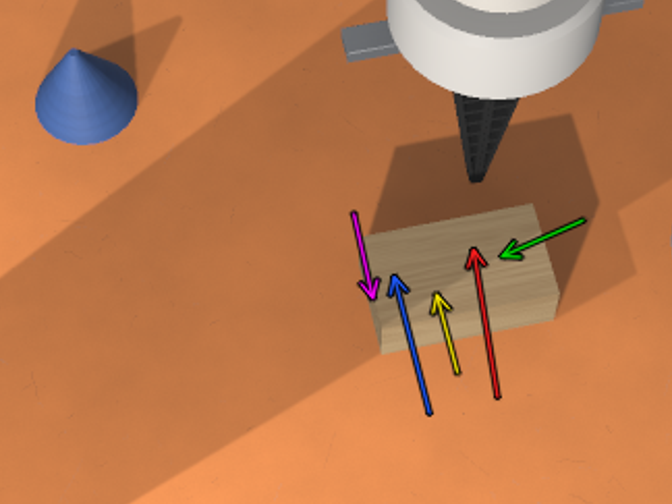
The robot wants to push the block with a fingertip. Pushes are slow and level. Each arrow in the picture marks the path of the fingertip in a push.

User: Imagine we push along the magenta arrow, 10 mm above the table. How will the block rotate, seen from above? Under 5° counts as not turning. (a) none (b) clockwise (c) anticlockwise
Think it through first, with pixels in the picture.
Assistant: The push goes from [353, 213] to [372, 297].
In the picture, it goes mostly down.
The center of mass is at [457, 279].
The push's line passes left of the center of mass.
Pushing down, left of the center of mass, turns it counterclockwise.
Answer: c
